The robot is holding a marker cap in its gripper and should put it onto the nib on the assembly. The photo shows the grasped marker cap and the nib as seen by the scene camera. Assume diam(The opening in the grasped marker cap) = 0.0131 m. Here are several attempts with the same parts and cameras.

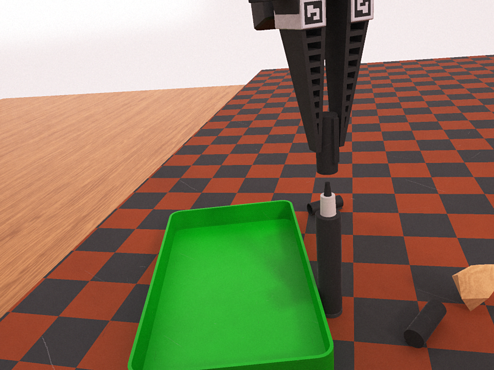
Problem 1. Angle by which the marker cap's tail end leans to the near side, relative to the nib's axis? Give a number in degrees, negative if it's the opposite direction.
0
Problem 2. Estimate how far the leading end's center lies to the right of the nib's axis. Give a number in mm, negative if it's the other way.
0.1
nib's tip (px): (327, 182)
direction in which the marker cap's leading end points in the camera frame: [0.10, 0.91, 0.40]
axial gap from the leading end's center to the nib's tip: 9.2 mm

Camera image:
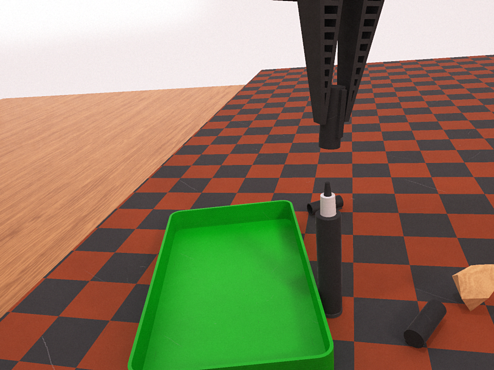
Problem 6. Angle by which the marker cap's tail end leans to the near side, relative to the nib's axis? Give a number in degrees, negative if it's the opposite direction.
-3
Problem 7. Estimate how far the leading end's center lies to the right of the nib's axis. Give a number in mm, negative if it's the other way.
1.9
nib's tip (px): (327, 182)
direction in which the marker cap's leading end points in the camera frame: [0.00, 0.93, 0.37]
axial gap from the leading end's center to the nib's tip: 27.4 mm
